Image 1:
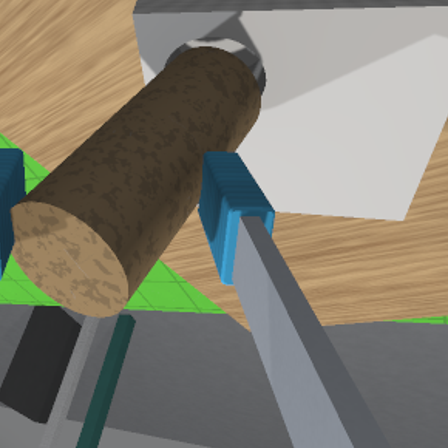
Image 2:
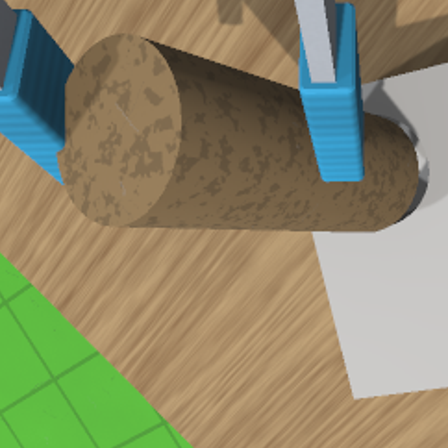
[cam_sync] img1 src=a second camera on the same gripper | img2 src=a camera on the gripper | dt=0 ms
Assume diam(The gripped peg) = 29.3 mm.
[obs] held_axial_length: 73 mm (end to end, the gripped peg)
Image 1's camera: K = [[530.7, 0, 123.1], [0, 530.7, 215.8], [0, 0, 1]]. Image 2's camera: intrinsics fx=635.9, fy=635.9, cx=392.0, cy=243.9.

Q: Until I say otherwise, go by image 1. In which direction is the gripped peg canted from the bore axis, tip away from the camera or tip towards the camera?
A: away
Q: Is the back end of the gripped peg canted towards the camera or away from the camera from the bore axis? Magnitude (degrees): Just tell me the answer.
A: 12° towards
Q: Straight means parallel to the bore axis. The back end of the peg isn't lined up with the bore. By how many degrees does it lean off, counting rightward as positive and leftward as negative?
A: -18°
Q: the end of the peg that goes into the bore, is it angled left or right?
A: right
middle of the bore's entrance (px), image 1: (213, 80)
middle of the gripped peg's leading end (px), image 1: (210, 96)
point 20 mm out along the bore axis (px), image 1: (204, 129)
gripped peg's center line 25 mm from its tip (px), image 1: (171, 140)
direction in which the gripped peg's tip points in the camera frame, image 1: [0.50, -0.59, 0.64]
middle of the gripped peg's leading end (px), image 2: (367, 174)
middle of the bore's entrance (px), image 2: (373, 172)
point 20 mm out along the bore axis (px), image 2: (353, 180)
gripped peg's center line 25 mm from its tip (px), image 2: (306, 164)
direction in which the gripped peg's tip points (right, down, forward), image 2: [0.50, 0.00, 0.87]
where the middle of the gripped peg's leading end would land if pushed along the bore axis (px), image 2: (373, 171)
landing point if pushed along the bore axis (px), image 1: (213, 80)
